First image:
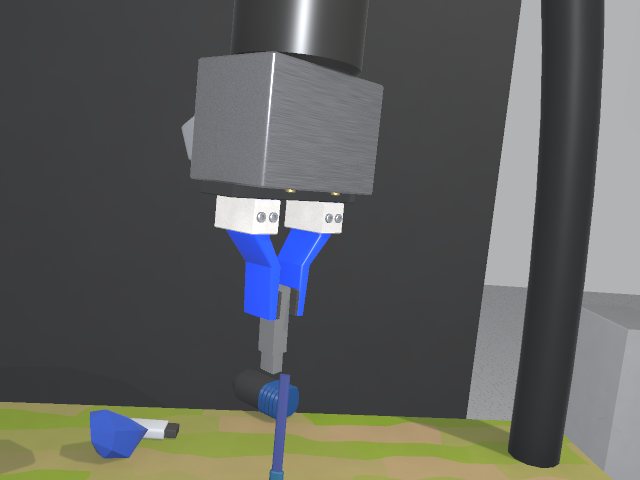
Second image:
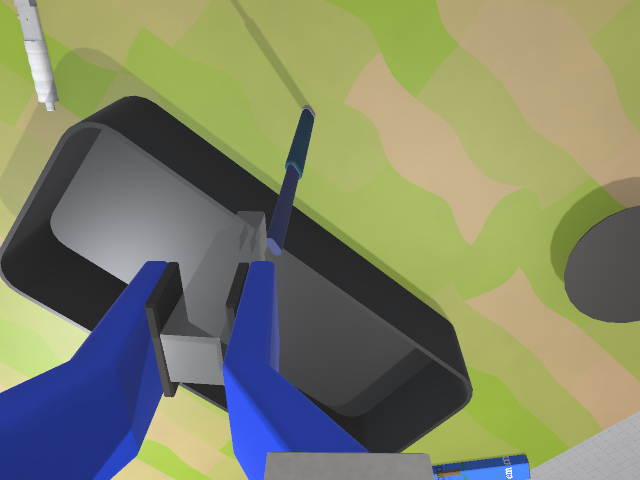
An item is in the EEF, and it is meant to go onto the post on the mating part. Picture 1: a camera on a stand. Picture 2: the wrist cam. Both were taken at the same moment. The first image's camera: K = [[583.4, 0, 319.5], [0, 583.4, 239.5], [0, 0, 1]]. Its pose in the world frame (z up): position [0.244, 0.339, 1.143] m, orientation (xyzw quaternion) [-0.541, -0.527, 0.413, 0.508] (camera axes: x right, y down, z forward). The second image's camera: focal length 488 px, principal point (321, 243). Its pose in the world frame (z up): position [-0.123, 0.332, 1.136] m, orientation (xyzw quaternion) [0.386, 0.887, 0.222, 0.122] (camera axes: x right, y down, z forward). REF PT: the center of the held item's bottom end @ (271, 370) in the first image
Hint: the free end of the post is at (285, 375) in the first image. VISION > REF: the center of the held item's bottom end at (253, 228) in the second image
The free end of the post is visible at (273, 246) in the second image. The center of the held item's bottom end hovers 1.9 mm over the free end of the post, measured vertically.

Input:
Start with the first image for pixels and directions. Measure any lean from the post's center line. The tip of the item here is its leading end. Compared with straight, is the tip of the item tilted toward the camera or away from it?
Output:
The tip is tilted 3° away from the camera.

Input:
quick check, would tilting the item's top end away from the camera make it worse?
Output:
no

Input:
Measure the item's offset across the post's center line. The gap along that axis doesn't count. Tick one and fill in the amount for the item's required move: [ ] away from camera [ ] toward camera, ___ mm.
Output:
Toward camera, 1.1 mm

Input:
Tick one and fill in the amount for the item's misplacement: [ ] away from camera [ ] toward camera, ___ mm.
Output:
Away from camera, 1.1 mm

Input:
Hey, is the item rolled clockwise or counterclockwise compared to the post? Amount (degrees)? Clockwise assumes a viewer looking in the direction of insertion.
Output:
Clockwise, 32 deg

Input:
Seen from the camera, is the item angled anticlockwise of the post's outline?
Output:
No

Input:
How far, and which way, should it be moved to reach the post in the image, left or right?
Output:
7.9 mm right

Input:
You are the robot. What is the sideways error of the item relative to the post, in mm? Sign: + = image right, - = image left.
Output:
-7.9 mm
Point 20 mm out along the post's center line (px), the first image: (288, 340)
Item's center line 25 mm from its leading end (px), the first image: (273, 327)
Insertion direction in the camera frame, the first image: [-0.09, 0.99, 0.14]
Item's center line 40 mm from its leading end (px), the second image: (207, 330)
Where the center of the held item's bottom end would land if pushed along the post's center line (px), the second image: (254, 225)
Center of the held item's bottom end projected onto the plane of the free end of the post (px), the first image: (270, 373)

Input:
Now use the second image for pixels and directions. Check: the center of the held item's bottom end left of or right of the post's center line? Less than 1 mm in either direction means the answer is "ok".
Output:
Left
